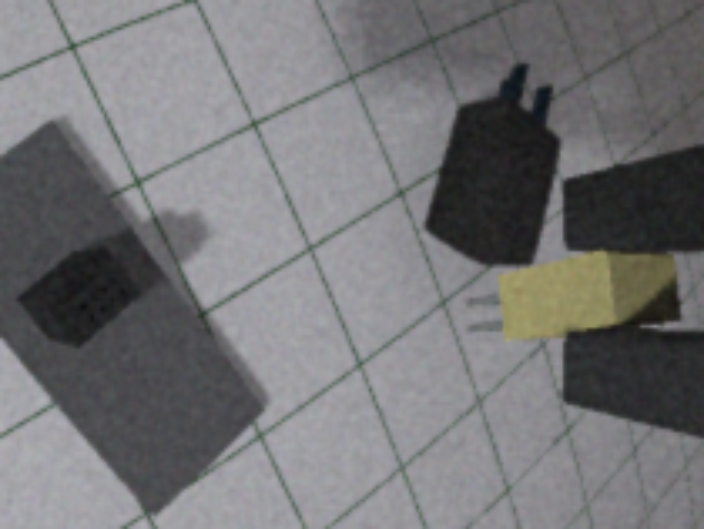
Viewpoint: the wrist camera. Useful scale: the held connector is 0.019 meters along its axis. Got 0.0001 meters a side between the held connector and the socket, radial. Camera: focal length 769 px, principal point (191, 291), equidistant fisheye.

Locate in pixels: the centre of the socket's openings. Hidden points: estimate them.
(104, 299)
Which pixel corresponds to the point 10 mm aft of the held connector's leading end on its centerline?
(567, 302)
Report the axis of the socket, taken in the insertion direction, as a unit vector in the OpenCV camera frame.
[-0.42, -0.02, 0.91]
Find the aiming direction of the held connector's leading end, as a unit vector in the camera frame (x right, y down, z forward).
[-0.37, 0.15, 0.92]
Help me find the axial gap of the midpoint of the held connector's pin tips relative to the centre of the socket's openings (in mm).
81.6
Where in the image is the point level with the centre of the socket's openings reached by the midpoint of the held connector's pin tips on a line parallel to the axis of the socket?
(175, 297)
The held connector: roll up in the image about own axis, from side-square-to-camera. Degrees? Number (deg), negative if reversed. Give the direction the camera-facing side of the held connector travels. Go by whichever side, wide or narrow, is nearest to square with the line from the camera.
6
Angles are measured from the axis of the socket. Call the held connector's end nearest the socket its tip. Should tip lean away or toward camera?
toward
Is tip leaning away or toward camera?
away
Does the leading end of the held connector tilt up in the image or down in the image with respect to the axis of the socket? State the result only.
Down
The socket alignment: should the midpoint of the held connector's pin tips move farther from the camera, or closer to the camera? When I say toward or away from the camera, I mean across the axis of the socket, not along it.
Closer
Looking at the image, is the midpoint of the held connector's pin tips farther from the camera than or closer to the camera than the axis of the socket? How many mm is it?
14.6 mm farther
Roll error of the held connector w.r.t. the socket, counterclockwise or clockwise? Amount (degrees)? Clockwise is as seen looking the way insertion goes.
39° clockwise
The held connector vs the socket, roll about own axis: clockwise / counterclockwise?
Clockwise
